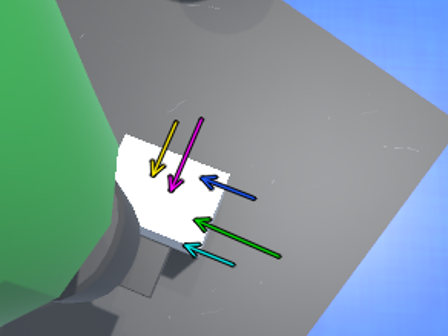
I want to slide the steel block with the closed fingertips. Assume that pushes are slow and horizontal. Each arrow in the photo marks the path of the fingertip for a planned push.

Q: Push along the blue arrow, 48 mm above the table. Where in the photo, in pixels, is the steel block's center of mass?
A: (164, 199)

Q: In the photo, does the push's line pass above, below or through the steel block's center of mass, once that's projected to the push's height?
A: Above it

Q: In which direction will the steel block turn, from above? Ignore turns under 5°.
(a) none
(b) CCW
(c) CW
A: b
